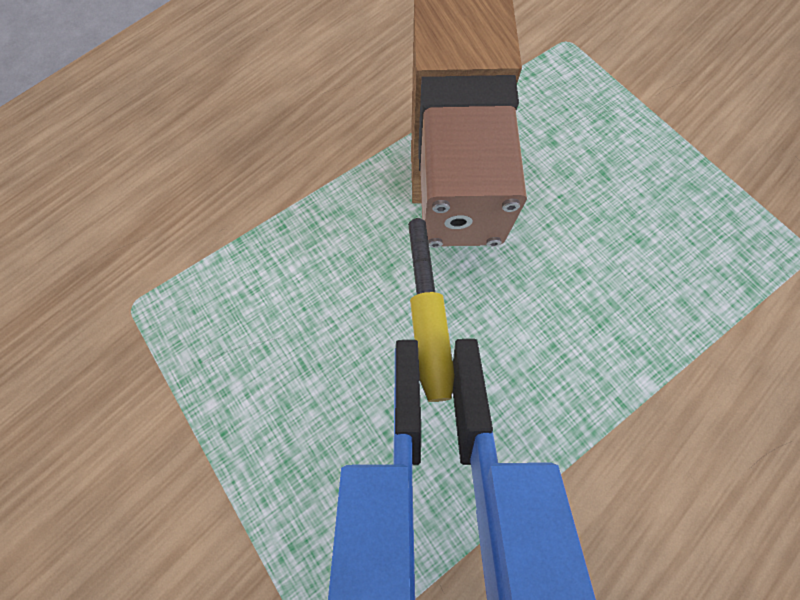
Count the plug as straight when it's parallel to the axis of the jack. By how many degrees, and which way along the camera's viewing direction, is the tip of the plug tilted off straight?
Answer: 3° away from the camera

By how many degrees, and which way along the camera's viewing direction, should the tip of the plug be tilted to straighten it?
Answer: 3° toward the camera

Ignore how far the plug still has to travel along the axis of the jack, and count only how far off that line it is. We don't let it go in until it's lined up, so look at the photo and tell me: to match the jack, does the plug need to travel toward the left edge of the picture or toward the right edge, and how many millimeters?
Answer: Toward the right edge, 15.9 mm

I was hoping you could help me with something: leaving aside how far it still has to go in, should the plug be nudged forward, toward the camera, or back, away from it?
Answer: back

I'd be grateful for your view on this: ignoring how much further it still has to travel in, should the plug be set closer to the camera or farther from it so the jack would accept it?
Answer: farther

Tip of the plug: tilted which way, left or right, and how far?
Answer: 5° to the left
